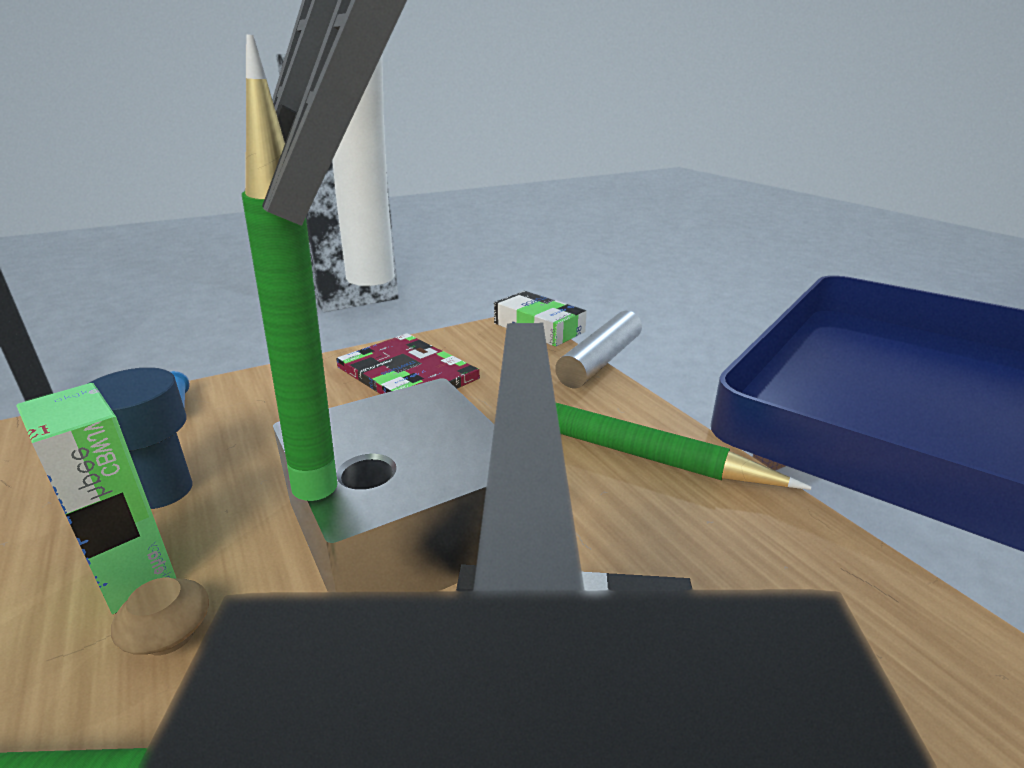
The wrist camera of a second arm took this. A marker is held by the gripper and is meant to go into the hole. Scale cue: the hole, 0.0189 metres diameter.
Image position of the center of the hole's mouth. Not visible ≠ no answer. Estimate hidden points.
(366, 470)
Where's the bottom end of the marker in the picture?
(314, 488)
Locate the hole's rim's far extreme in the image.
(363, 456)
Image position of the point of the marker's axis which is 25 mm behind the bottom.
(306, 430)
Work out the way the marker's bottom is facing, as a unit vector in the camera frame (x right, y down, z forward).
[-0.05, 0.86, 0.50]
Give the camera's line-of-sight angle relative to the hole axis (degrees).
54
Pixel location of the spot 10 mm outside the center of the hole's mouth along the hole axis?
(363, 448)
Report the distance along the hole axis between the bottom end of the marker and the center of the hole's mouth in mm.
0.5 mm
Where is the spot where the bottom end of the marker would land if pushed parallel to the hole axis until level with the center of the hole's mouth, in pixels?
(315, 489)
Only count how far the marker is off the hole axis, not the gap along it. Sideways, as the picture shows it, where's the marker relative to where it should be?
Too far left
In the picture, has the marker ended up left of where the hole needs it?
Yes
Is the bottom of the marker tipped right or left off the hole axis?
left
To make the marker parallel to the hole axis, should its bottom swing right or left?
right
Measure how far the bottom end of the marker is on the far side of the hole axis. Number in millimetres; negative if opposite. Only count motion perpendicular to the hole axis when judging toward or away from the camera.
-4.7
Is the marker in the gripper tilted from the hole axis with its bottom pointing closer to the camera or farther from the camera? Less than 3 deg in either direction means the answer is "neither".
neither
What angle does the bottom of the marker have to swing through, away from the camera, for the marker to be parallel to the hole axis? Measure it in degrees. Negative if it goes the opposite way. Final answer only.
-2
